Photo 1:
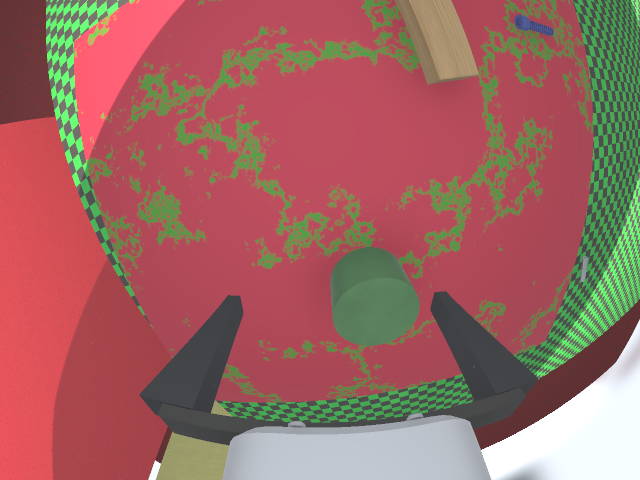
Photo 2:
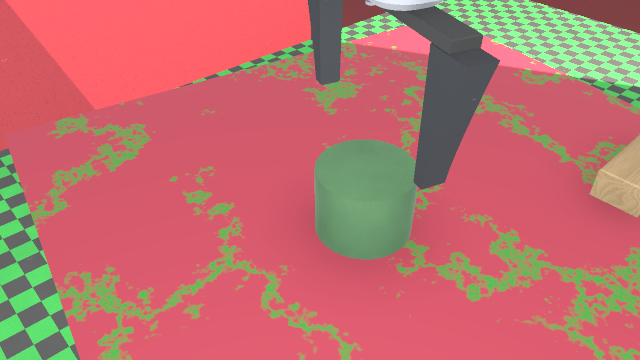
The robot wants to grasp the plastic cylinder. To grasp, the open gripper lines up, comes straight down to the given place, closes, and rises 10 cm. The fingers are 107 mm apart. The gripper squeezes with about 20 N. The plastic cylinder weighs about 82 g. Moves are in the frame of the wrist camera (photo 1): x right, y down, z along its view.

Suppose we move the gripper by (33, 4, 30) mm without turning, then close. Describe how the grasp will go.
It's held firmly, and lifts cleanly.

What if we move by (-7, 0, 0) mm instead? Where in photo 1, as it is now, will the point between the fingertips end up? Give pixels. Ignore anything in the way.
(326, 305)

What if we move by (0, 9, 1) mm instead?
(339, 320)
